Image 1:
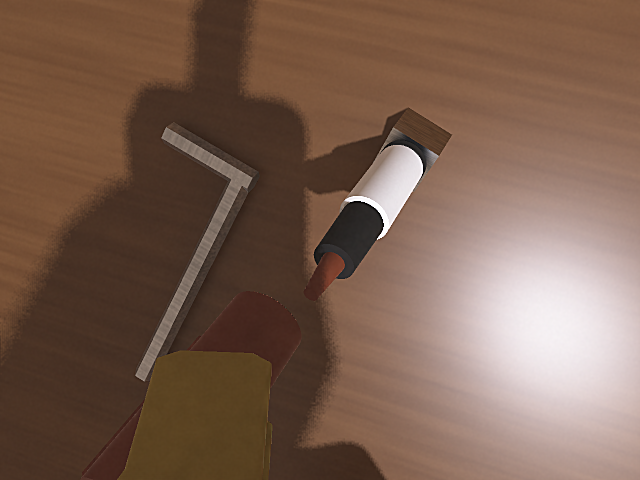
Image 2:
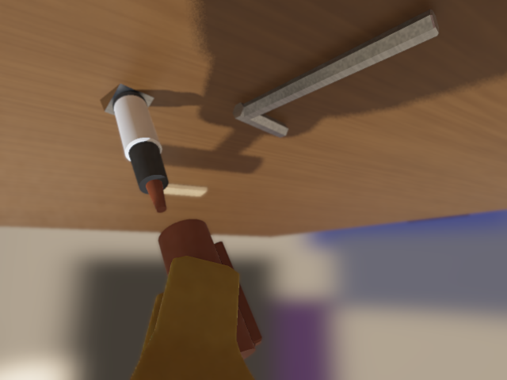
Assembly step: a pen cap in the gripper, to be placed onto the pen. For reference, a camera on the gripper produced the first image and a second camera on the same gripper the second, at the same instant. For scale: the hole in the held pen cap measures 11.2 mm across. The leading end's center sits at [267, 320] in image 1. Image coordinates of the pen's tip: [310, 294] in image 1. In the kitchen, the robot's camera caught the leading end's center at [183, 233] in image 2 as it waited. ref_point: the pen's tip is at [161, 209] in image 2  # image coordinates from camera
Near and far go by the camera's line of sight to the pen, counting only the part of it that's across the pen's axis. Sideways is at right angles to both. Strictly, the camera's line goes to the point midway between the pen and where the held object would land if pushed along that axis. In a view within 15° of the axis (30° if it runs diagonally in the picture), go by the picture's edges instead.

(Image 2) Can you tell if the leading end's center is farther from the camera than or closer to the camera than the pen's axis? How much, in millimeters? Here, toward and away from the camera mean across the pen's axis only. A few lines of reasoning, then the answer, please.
Image 2: leading end at [183, 233], pen at [161, 209]
Image 1: leading end at [267, 320], pen at [310, 294]
Let g be the gap along the axis, d the offset away from image 2's camera, and s the offset to the right in image 2
s ≈ 3.9 mm
In image 2 it looks 8.7 mm out along the axis: 0.81 g + 0.58 d - 0.01 s = 8.7
In image 1 it looks 8.6 mm out along the axis: 0.8 g - 0.44 d + 0.4 s = 8.6
Solving: g = 9.7 mm, d = 1.6 mm
Final answer: 1.6 mm farther

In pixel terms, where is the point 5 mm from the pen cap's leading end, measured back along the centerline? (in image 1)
[252, 339]

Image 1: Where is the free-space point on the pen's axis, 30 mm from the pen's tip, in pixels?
[223, 420]

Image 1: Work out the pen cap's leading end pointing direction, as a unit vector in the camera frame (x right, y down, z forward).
[0.45, -0.58, 0.68]

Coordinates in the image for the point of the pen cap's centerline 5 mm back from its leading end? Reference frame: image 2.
[187, 247]

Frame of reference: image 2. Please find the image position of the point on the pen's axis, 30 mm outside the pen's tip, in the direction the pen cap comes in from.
[188, 299]

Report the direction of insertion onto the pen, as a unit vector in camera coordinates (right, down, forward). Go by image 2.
[-0.41, -0.74, 0.54]

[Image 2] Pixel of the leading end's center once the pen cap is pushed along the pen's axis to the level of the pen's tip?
[174, 208]

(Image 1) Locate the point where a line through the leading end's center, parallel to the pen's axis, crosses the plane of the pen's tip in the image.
[292, 287]
